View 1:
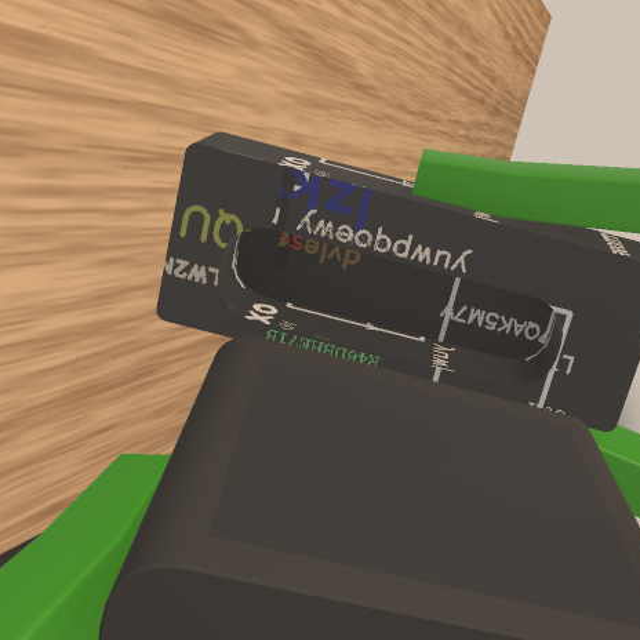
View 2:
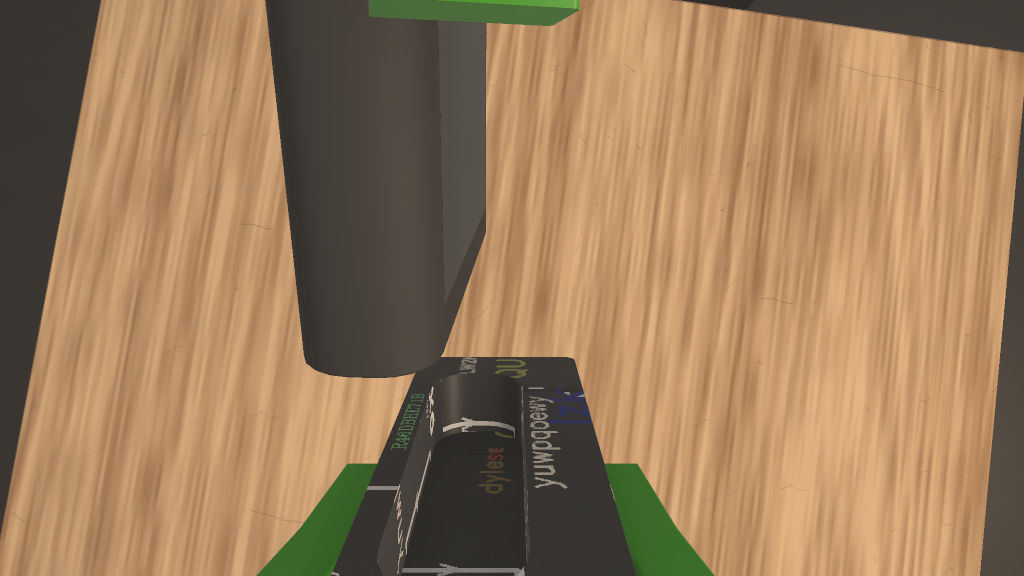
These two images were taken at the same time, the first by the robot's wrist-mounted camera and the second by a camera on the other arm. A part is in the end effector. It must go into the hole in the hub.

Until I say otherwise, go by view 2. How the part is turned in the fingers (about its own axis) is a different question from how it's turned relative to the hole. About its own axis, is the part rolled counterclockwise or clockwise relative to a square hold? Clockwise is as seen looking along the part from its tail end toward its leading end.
Clockwise
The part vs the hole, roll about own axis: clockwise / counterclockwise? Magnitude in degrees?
Clockwise, 3 deg
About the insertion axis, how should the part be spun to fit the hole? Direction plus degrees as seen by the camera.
CCW 3°
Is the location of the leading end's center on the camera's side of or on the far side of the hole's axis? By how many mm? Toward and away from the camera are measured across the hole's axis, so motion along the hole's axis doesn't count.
Camera's side, 5.6 mm
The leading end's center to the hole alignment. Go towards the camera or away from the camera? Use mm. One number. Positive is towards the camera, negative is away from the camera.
-5.6
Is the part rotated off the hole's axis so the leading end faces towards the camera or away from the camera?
Away
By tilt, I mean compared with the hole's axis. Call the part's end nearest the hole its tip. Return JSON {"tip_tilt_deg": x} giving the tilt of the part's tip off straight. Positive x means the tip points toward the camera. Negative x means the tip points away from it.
{"tip_tilt_deg": -6}
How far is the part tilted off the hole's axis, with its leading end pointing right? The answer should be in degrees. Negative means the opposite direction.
0
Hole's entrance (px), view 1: x=390, y=308
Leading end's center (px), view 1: x=406, y=416
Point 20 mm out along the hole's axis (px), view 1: x=381, y=349
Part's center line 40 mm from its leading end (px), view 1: x=421, y=585
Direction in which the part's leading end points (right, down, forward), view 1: [-0.08, -0.27, 0.96]
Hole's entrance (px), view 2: x=468, y=448
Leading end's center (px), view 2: x=421, y=276
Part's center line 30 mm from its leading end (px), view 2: x=413, y=48
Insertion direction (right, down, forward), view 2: [0.00, 0.97, 0.23]
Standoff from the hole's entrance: 30.0 mm
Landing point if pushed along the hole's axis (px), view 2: x=428, y=468
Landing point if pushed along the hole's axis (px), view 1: x=415, y=344
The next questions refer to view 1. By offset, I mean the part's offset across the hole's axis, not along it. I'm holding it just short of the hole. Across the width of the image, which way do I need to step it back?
To the left.
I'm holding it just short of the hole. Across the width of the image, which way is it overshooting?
To the right.
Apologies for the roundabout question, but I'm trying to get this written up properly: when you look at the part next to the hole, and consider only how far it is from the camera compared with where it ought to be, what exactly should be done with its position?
Move it closer to the camera
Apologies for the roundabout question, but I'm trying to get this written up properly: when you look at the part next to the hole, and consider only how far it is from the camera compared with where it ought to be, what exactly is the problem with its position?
It's too far from the camera
